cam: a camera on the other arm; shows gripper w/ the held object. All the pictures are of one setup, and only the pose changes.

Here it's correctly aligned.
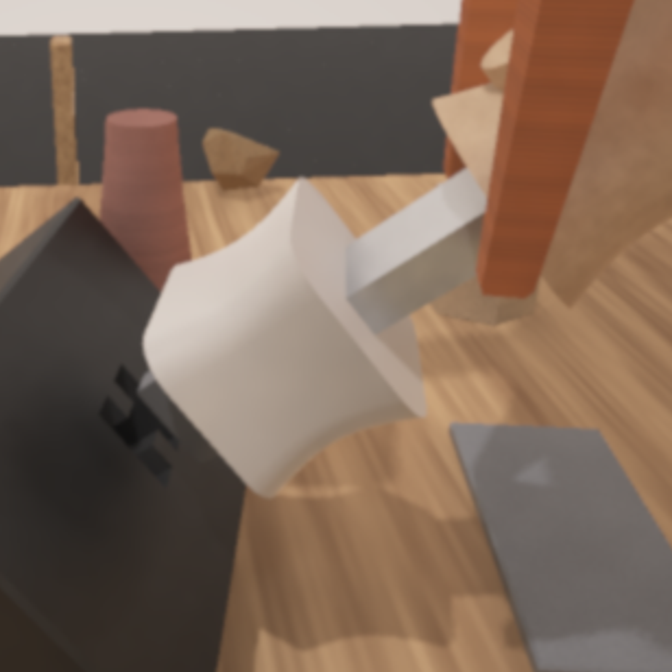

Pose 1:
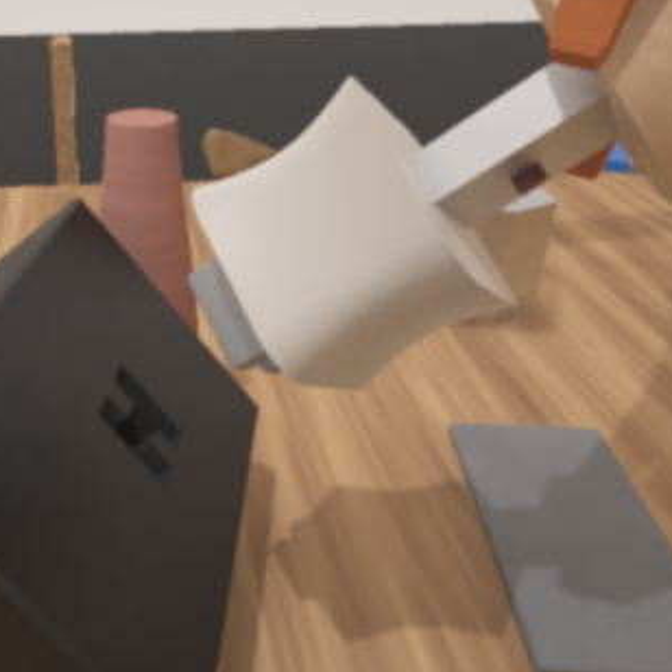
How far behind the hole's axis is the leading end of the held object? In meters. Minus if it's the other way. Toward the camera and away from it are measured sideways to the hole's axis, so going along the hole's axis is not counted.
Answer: -0.0025
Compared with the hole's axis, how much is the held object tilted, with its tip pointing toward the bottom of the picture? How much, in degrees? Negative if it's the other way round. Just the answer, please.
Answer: -0.6
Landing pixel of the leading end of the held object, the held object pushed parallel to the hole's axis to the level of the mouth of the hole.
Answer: (119, 401)

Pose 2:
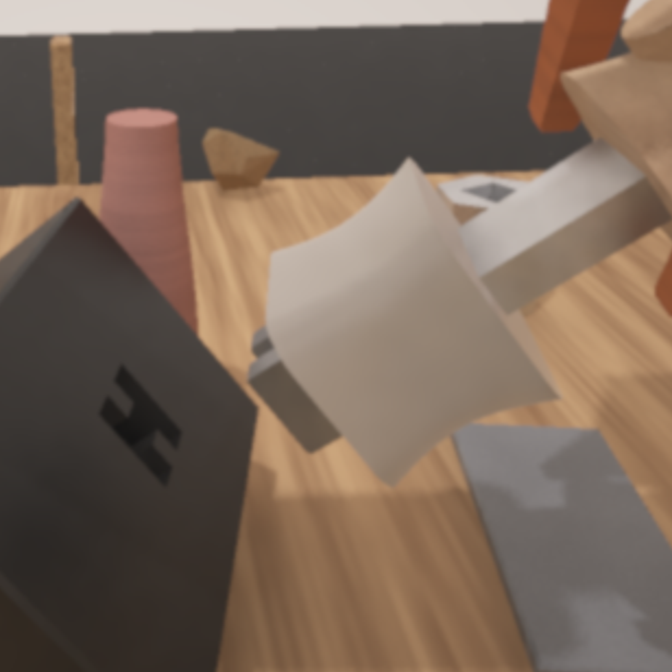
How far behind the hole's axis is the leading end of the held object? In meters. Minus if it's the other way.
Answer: 0.0026
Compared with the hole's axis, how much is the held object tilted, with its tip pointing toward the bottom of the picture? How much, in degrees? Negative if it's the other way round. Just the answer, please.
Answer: 0.7
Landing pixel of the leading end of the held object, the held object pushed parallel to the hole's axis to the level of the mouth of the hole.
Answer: (172, 456)

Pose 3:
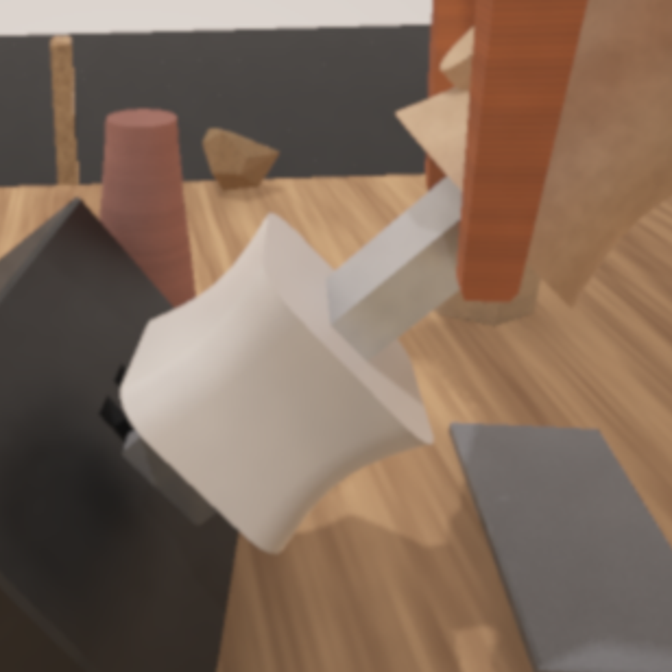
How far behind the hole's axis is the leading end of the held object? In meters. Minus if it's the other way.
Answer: -0.0101
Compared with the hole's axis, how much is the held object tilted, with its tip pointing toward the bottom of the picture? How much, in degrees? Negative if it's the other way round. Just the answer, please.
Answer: 7.7
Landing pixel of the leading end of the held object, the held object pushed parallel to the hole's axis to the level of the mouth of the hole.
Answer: (136, 481)

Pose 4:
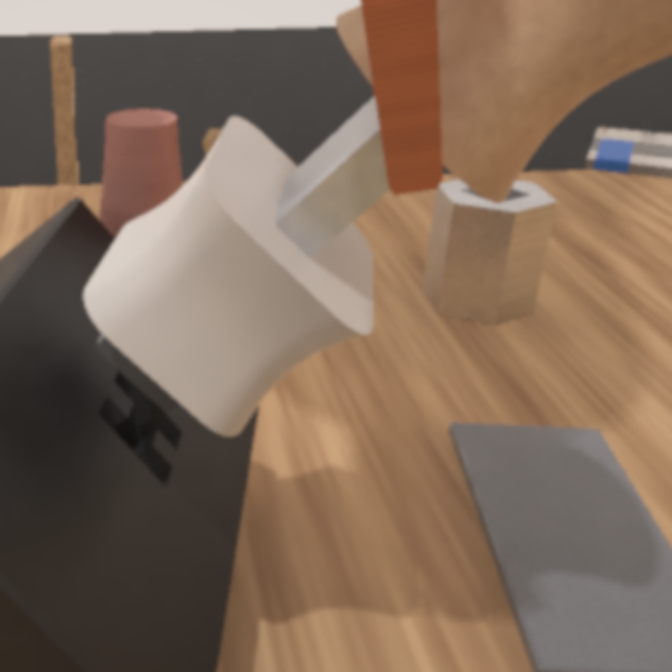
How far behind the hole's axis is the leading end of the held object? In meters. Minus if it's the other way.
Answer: 0.0000
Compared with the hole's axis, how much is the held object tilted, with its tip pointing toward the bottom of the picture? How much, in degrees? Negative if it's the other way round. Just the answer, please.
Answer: 6.9
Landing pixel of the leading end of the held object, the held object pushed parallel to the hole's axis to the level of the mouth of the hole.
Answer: (112, 376)

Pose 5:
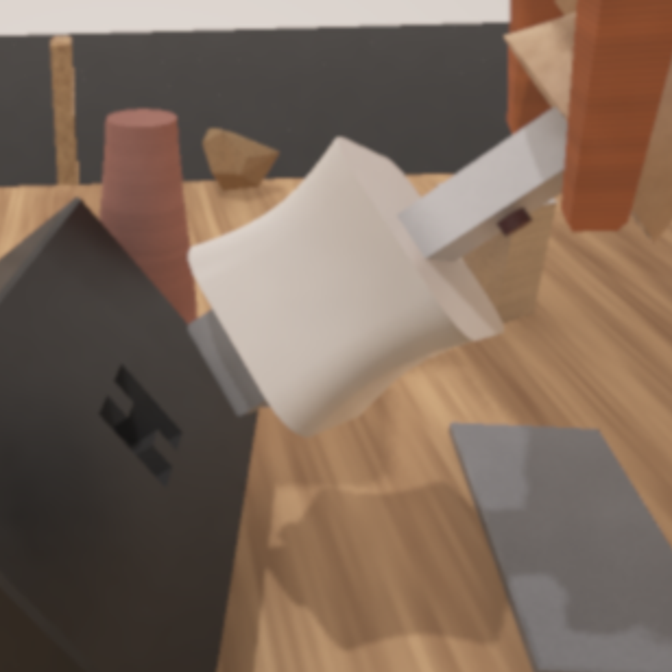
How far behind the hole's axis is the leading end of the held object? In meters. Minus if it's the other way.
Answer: 0.0001
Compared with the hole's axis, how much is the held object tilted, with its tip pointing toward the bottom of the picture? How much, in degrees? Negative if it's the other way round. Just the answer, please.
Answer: 1.3
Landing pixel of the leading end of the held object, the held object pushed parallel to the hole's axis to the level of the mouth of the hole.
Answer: (143, 423)

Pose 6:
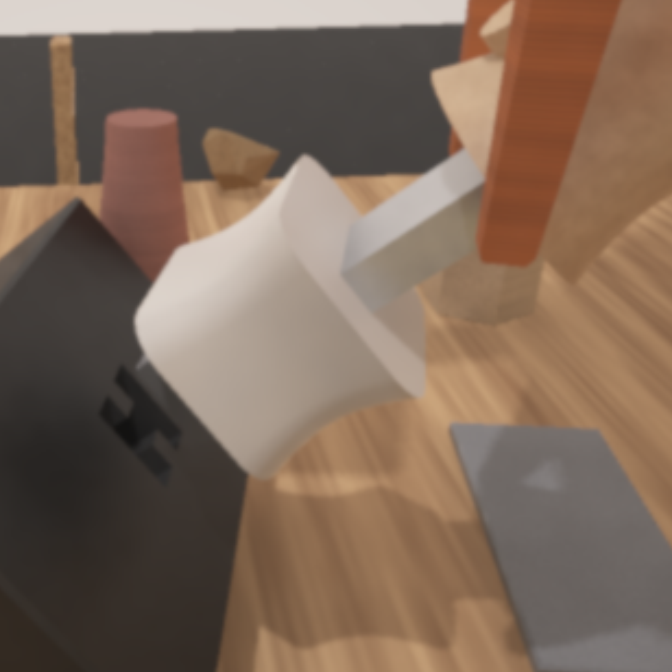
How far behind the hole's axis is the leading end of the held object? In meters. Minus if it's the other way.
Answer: -0.0007
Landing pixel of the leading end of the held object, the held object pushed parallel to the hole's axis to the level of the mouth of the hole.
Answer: (133, 412)

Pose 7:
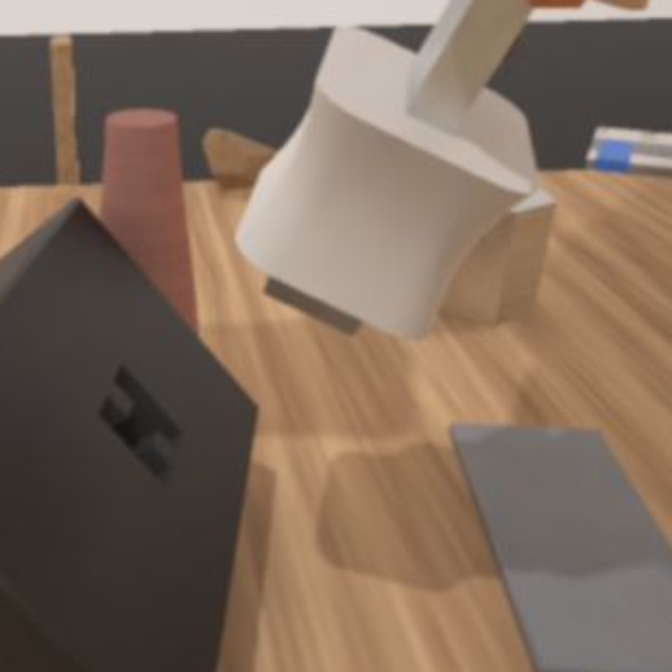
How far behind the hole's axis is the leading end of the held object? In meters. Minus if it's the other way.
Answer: 0.0111
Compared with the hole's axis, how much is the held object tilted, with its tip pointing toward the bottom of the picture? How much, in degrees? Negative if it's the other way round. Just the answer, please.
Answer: 22.4
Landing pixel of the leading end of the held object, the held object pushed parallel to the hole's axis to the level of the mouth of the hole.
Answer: (159, 388)
